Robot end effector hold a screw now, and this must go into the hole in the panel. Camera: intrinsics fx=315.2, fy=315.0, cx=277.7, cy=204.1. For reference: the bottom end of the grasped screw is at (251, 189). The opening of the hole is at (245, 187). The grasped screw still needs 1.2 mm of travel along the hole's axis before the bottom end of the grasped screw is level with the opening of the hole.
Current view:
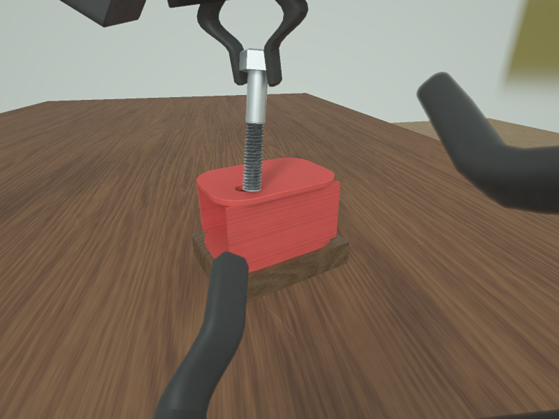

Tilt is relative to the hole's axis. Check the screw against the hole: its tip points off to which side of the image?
Left
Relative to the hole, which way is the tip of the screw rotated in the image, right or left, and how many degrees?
Left, 5.9 degrees
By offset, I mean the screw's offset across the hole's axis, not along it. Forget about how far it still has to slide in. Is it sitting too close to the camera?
Yes
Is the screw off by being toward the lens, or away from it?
Toward the lens, 8 mm.
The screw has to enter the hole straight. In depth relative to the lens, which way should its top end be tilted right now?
Toward the lens
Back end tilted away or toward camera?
away
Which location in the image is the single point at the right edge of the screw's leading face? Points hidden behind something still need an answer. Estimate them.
(260, 190)
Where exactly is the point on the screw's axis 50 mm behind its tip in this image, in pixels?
(256, 105)
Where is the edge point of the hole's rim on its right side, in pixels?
(255, 186)
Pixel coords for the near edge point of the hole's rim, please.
(245, 191)
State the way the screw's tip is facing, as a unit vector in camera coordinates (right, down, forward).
[-0.07, 0.96, 0.26]
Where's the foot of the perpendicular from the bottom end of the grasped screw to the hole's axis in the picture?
(245, 185)
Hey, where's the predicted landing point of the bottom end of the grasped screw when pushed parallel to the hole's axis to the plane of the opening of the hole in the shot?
(251, 191)
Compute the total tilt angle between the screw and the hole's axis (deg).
11.0°
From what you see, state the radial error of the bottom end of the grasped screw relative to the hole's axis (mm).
9 mm
